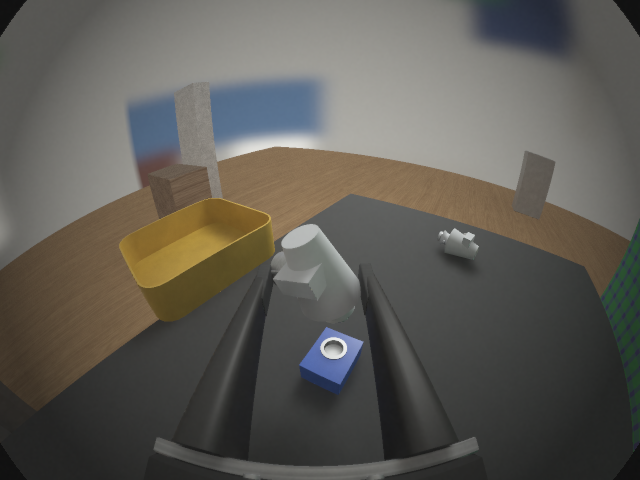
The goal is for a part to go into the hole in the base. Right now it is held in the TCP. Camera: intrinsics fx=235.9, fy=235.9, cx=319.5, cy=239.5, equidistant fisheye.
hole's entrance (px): (333,347)
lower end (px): (340,314)
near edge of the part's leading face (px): (340,322)
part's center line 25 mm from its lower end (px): (327,289)
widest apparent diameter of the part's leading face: 22 px
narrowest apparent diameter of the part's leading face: 16 px
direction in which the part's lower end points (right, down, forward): [0.37, 0.80, 0.48]
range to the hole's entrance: 19.6 cm
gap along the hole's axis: 43.5 mm
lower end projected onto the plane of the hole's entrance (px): (337,348)
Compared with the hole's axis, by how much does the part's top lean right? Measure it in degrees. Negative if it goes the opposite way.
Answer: -21
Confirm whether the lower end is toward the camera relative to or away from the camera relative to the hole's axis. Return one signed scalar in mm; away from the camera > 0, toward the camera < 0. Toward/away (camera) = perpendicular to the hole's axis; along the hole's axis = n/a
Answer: -0.4
